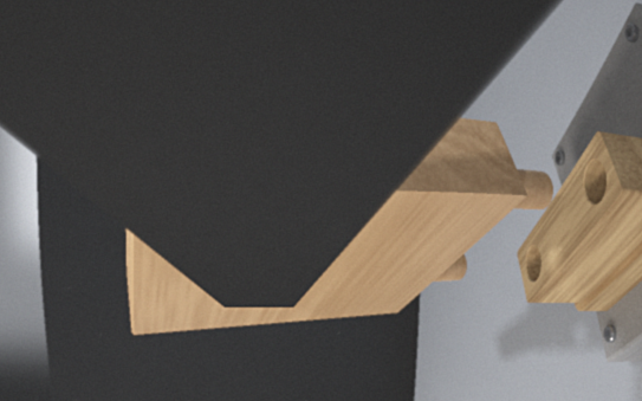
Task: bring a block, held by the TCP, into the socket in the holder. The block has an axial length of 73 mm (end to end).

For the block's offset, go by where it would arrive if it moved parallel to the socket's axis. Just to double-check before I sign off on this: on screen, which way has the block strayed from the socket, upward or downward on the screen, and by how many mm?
Downward, 1.5 mm
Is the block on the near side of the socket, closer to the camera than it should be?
No
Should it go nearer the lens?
Yes
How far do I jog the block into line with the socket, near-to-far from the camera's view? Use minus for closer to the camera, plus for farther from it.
-2.3 mm
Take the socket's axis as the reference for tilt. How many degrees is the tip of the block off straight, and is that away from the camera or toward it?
16°, away from the camera
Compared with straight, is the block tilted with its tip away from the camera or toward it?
It's tilted with its tip away from the camera.
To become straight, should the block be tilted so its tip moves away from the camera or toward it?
It should be tilted so its tip moves toward the camera.
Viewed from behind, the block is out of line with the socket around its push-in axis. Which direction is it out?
Clockwise
